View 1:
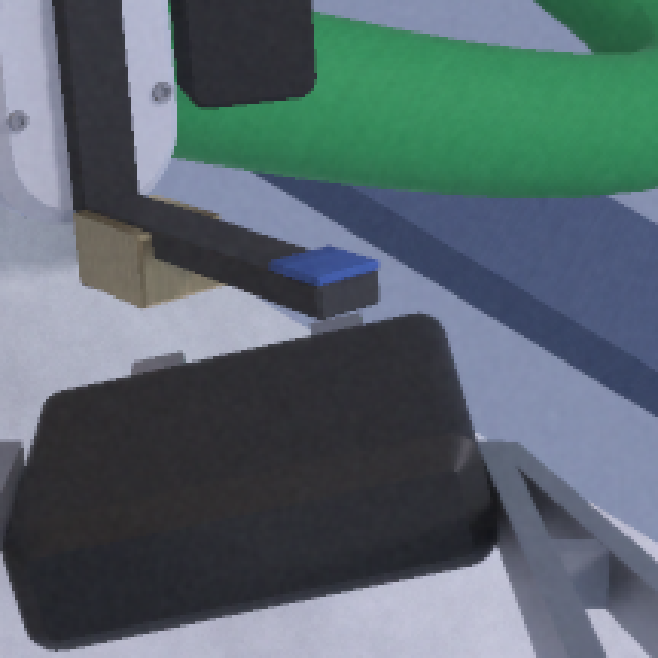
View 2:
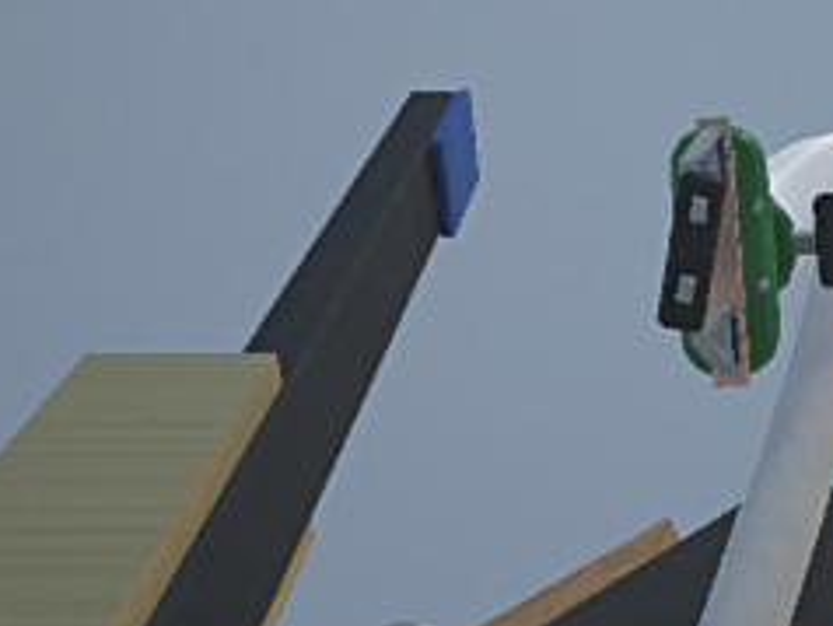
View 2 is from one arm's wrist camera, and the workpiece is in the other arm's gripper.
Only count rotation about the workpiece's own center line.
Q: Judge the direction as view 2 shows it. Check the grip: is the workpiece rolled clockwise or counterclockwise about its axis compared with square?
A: Clockwise
